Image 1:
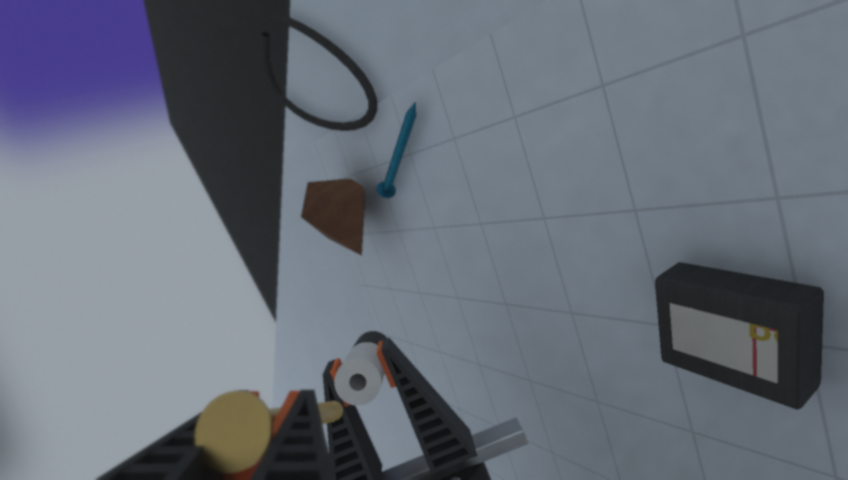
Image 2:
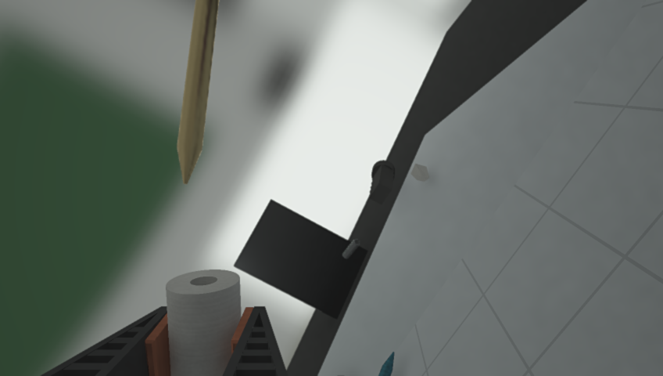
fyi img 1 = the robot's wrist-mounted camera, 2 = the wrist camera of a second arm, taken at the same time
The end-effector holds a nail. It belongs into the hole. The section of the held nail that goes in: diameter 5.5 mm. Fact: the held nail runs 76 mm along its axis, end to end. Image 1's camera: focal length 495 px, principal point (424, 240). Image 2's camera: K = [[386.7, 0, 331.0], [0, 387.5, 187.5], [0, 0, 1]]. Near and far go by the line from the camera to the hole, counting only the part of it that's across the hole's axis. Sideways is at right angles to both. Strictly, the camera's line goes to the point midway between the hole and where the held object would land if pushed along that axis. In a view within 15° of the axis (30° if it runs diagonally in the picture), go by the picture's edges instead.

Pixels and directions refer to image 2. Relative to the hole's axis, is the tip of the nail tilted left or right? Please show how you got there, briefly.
Tip at (185, 184)
30 mm back along its center line: (200, 60)
If it were straight, that would be at (178, 44)
The difference has a component of 21.6 px right
At about 4.71 px/mm, that's 21.6 / 4.71 = 4.6 mm
Its back end leans asin(4.6 / 30) = 9° that way, so its tip points left
Final answer: Left
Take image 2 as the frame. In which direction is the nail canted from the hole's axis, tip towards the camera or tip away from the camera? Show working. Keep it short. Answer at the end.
If it were straight, the nail would be seen about 85° from end-on
It's seen about 99° from end-on
Its back end leans 99 - 85 = 14° away from the camera, so its tip points towards the camera
Final answer: Towards
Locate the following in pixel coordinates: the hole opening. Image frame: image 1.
(357, 382)
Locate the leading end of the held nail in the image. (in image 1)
(339, 409)
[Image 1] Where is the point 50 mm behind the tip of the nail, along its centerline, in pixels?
(286, 420)
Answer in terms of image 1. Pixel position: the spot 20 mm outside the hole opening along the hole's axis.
(349, 401)
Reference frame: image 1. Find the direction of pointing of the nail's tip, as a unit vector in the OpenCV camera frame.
[0.06, 0.29, 0.96]
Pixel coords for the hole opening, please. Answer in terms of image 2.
(203, 280)
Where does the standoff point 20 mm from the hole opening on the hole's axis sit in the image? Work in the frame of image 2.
(199, 195)
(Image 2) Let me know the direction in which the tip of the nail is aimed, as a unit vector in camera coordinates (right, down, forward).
[-0.05, 0.98, -0.18]
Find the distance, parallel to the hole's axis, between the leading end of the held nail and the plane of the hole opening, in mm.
22.6 mm
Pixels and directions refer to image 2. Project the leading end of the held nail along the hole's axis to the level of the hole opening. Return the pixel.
(190, 281)
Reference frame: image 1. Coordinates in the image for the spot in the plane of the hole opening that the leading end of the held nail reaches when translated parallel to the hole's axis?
(350, 387)
